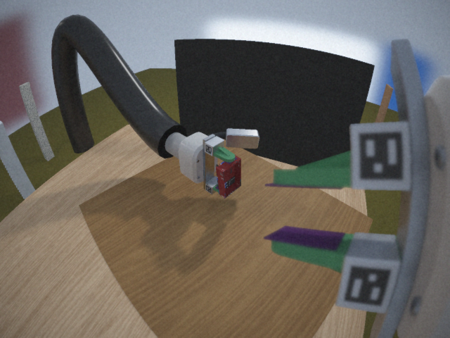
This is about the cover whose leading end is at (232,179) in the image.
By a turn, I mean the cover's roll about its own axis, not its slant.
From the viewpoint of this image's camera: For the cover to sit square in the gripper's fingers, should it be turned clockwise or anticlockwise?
clockwise

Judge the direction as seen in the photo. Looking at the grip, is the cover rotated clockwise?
no

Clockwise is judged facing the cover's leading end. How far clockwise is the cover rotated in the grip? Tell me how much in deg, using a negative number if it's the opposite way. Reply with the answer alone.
-7.6
